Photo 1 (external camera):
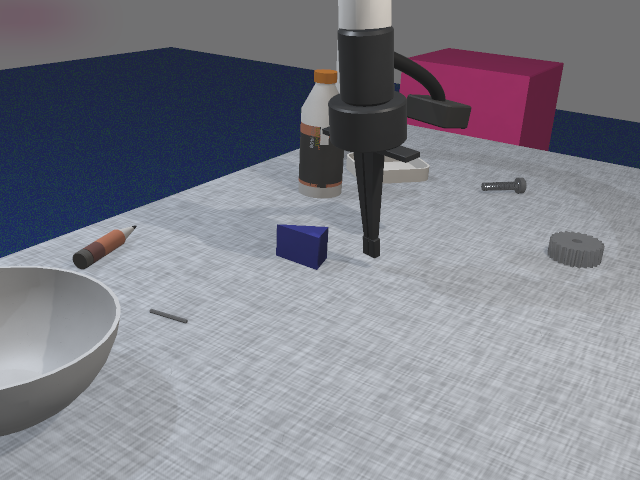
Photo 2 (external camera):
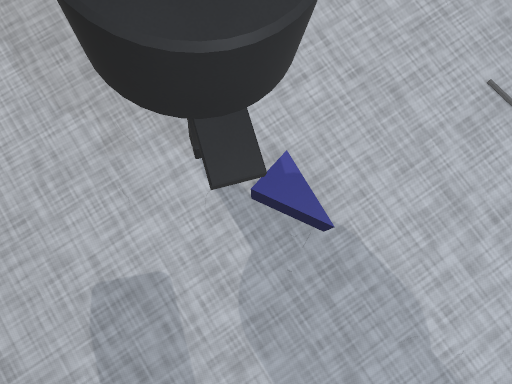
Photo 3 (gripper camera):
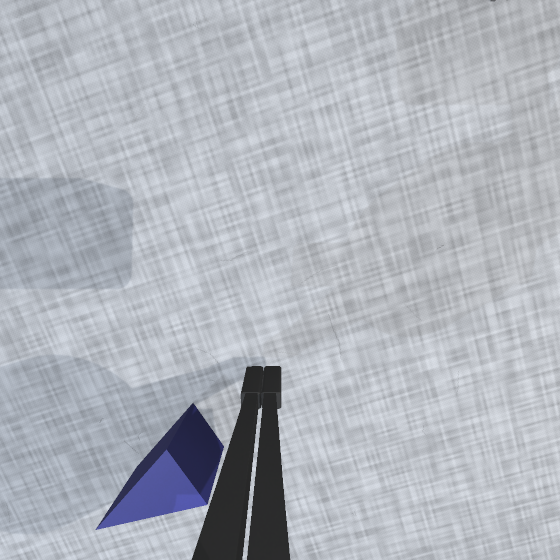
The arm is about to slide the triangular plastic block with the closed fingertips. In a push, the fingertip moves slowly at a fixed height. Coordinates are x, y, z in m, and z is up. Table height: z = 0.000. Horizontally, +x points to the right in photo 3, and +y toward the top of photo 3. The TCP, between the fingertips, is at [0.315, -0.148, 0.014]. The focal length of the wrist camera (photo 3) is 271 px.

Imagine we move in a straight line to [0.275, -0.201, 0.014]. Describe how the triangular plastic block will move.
It slides, and turns clockwise by about 30° (seen from above).
